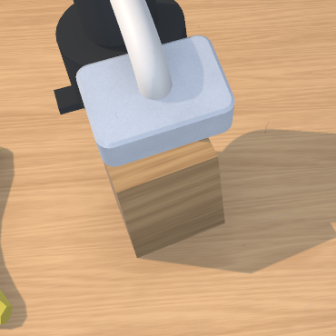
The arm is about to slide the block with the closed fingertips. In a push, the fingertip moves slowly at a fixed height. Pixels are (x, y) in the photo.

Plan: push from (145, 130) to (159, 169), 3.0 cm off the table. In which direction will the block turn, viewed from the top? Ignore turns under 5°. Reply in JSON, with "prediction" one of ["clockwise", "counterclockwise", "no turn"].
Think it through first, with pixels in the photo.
In the photo, it goes mostly down.
The center of mass is at (161, 177). Projected to the push's height, it's at (162, 181).
The push's line passes through the center of mass.
Pushing down, through the center of mass, slides it with almost no turn.
Answer: {"prediction": "no turn"}
